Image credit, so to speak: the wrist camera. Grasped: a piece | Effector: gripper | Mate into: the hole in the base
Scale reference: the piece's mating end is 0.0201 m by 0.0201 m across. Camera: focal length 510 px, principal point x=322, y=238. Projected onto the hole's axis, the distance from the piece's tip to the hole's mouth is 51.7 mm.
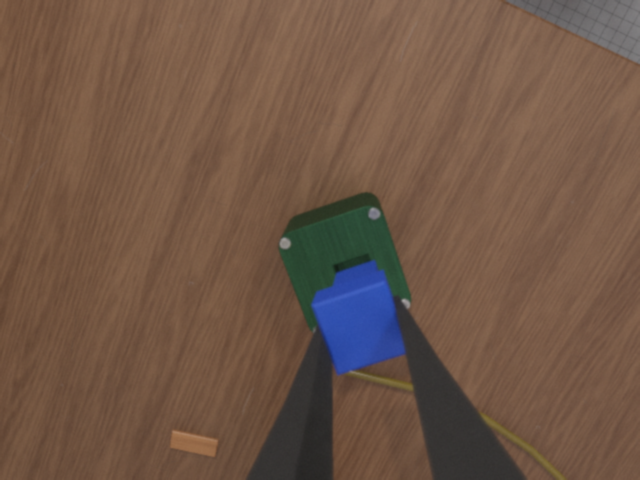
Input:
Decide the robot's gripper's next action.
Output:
Swing the piece's tail end 7 degrees to the far side, pivoting on its tip. Move the piece 3.0 mm left and 13.3 mm to the far side. Then slide it straight in.
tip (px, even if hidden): x=362, y=284
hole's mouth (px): x=356, y=276
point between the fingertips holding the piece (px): x=361, y=316
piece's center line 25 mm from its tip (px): x=361, y=297
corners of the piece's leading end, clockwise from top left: x=338, y=273, x=373, y=261, x=386, y=296, x=350, y=307
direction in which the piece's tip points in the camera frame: [0.08, -0.13, 0.99]
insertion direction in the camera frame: [0.04, -0.25, 0.97]
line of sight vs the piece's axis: 13 degrees
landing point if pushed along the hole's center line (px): x=359, y=255
